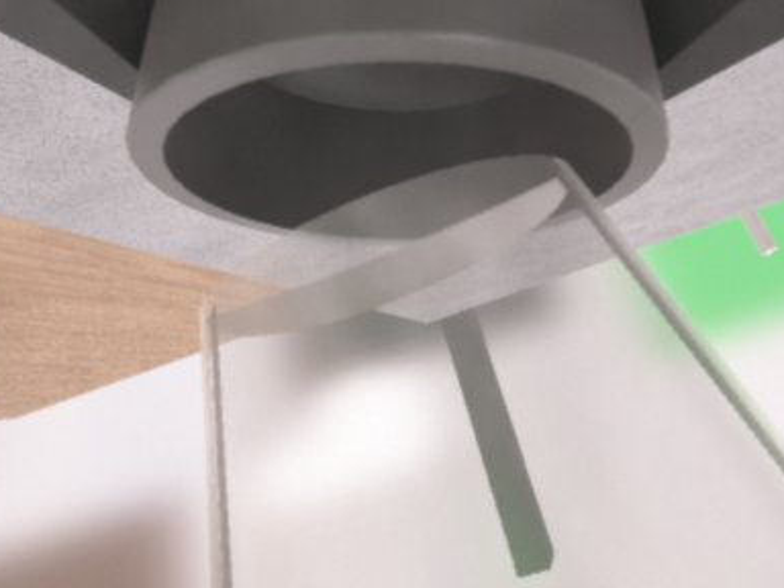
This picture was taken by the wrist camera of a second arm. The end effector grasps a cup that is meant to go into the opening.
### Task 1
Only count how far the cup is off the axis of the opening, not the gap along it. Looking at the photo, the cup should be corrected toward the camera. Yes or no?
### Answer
Yes
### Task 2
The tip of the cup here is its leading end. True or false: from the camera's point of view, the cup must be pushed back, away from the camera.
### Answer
False
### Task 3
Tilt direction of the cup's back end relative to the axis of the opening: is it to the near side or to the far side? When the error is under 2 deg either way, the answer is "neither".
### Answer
neither
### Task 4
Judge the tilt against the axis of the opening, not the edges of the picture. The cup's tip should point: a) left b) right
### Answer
b
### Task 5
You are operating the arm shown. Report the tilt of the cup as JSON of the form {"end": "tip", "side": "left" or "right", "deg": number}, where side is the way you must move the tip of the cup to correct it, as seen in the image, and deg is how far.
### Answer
{"end": "tip", "side": "right", "deg": 21}
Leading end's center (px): (396, 254)
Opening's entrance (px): (398, 178)
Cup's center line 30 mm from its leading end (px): (489, 499)
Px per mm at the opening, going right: 7.2
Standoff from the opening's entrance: 9.7 mm
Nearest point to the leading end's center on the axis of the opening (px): (398, 247)
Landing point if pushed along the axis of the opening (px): (396, 186)
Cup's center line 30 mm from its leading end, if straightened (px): (395, 519)
